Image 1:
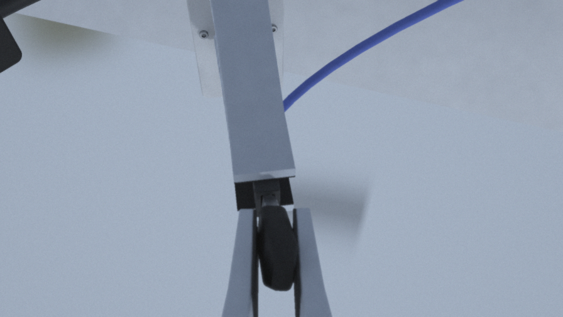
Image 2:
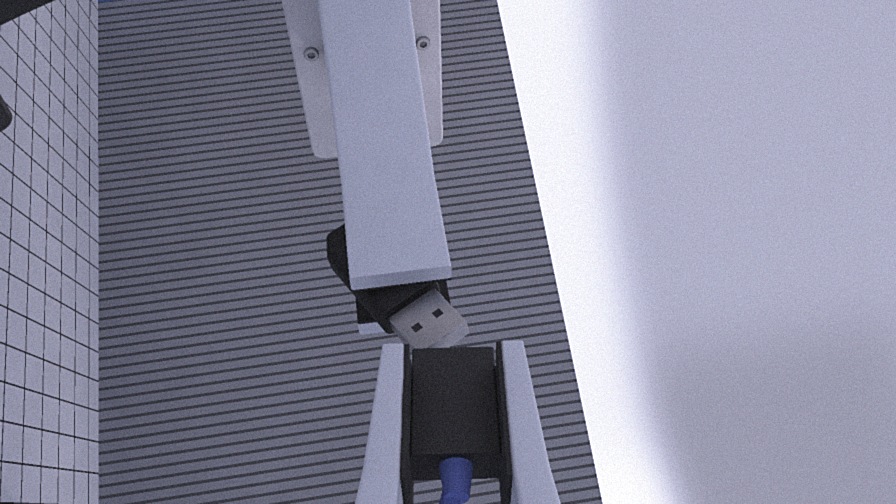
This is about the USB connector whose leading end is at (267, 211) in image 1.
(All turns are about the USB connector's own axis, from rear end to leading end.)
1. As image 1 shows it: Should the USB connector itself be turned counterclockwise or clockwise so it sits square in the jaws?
counterclockwise

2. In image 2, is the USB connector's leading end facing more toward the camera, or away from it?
toward

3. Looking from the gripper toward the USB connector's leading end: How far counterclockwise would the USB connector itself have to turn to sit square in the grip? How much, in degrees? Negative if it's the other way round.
+7

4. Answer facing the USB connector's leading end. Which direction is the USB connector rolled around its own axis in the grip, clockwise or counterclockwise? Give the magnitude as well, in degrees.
counterclockwise, 7°

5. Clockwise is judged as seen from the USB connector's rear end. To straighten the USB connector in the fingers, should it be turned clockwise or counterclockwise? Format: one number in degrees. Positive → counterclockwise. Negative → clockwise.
+7
